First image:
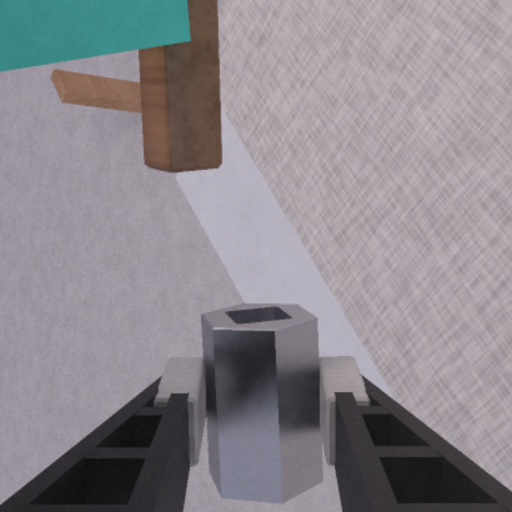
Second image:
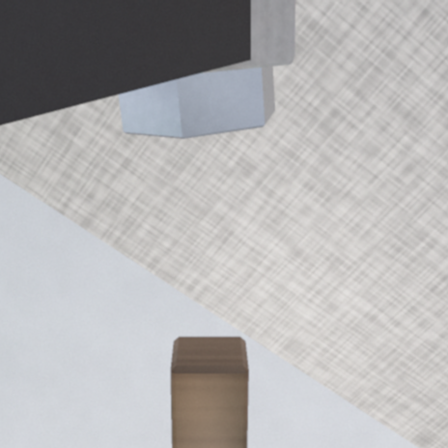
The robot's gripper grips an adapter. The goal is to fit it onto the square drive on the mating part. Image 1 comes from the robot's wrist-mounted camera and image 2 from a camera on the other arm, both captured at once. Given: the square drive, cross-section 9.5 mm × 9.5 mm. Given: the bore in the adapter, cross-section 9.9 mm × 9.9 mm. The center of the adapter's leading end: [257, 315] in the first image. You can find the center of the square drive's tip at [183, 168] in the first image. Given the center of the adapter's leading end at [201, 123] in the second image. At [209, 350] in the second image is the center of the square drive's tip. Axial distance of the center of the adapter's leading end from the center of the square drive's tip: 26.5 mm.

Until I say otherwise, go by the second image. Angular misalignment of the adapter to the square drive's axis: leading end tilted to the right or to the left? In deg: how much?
5° right
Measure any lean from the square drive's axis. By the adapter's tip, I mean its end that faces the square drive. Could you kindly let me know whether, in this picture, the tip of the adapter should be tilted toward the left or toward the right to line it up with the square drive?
The tip should be tilted toward the left.
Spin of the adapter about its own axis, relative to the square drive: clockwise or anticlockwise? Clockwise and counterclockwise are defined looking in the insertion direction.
Anticlockwise
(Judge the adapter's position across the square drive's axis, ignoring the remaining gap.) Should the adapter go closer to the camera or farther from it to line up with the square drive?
Closer
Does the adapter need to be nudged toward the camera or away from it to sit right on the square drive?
Toward it
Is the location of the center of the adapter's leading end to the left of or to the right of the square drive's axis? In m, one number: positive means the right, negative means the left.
-0.001
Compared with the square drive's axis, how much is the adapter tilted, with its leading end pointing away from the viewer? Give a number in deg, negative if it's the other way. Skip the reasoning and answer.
2
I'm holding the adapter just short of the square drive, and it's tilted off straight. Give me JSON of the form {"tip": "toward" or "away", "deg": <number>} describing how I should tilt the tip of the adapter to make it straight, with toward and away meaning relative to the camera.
{"tip": "toward", "deg": 2}
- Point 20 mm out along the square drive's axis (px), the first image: [188, 290]
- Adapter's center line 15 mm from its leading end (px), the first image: [261, 398]
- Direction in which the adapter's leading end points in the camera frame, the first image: [-0.05, -0.99, -0.12]
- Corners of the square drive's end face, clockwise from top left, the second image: [178, 336], [240, 336], [243, 365], [176, 365]
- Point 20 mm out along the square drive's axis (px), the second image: [209, 195]
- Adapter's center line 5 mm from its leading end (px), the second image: [198, 84]
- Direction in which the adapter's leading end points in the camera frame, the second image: [0.09, 0.94, 0.34]
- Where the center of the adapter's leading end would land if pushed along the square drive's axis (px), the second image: [202, 310]
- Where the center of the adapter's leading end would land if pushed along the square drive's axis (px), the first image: [254, 162]
